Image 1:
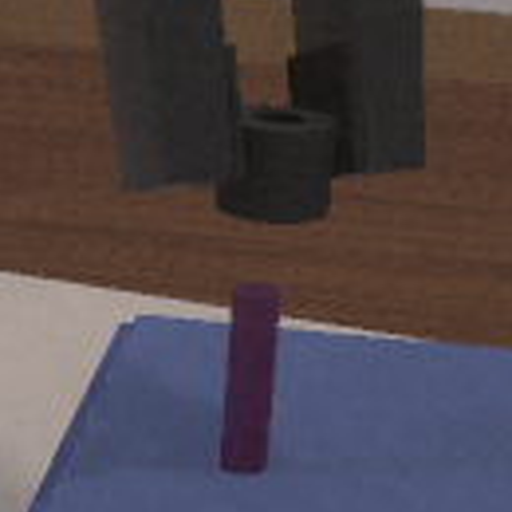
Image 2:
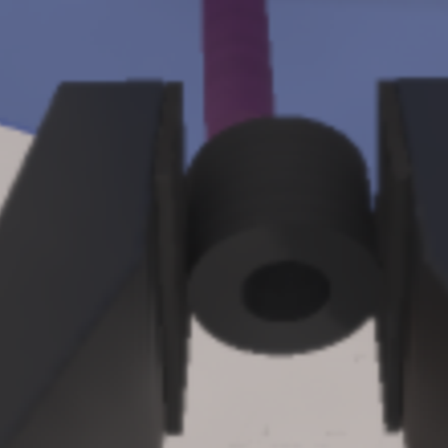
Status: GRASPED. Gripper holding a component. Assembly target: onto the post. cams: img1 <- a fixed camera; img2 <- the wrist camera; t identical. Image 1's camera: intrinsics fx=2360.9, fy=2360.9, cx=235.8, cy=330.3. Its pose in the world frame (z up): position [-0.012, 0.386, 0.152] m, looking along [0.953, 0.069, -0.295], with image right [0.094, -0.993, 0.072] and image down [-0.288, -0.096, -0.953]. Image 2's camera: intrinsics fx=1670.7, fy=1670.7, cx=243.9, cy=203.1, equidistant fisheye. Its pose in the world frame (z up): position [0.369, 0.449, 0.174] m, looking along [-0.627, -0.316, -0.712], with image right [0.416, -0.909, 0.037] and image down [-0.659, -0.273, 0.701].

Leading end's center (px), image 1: [271, 209]
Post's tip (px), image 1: [256, 290]
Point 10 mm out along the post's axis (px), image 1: [262, 215]
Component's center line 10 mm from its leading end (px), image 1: [277, 134]
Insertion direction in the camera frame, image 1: [-0.07, 0.95, 0.30]
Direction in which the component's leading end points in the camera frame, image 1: [-0.07, 0.95, 0.30]
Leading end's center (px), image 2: [276, 182]
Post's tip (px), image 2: [241, 137]
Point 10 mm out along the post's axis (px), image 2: [245, 218]
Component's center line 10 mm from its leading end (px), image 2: [283, 271]
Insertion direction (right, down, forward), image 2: [-0.04, -0.70, 0.71]
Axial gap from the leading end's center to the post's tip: 0.0097 m
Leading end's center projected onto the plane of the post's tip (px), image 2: [271, 103]
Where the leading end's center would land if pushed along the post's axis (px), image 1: [265, 281]

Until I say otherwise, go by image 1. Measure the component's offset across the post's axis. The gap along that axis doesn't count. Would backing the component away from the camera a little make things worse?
Yes

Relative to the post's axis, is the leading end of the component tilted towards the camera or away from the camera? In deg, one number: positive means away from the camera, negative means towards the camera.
0
